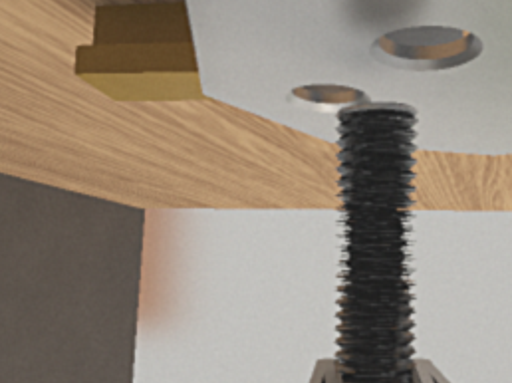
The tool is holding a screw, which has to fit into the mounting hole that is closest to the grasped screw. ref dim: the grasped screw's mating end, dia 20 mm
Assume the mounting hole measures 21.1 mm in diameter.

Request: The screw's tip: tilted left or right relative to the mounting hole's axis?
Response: left
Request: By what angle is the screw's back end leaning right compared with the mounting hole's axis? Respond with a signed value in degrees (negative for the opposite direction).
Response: 2
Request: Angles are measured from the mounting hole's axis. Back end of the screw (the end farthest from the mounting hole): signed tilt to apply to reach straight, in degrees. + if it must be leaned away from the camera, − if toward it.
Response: -5°
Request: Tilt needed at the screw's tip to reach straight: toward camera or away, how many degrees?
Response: Away, 5°
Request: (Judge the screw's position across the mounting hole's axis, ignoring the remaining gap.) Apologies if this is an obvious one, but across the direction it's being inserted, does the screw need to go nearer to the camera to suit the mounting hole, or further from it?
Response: nearer
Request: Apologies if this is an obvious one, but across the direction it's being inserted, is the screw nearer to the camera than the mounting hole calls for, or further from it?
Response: further
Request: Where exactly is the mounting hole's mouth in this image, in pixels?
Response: (424, 50)
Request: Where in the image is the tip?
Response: (376, 110)
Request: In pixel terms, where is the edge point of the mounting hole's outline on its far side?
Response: (422, 67)
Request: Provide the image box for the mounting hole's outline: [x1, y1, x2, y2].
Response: [377, 30, 473, 67]
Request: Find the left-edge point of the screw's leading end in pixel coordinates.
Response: (338, 112)
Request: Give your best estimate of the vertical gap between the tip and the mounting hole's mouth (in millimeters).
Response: 12
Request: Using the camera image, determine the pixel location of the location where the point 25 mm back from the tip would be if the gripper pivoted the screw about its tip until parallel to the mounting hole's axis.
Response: (371, 214)
